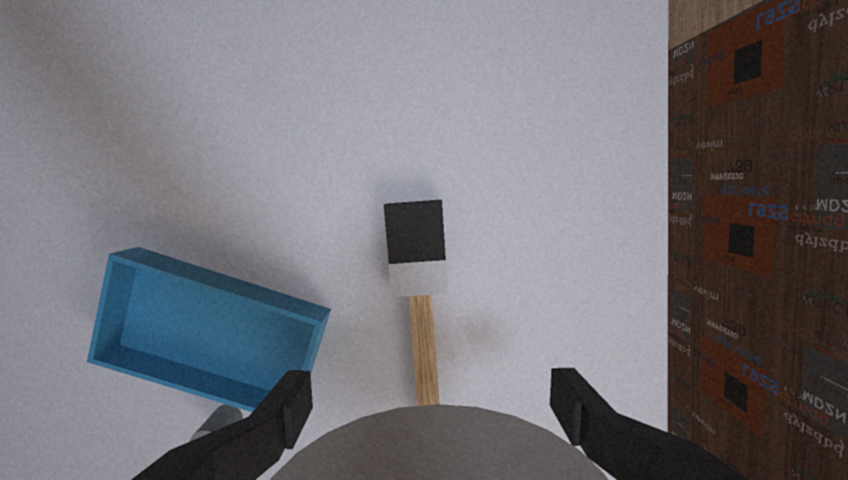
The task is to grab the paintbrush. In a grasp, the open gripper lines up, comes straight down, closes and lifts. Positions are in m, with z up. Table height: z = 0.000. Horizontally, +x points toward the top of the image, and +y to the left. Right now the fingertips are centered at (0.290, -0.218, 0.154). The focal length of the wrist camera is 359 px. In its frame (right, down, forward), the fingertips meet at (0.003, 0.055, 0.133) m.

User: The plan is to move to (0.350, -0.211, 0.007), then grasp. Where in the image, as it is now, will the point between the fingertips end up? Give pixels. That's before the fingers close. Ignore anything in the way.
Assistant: (416, 202)

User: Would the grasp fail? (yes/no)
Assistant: no
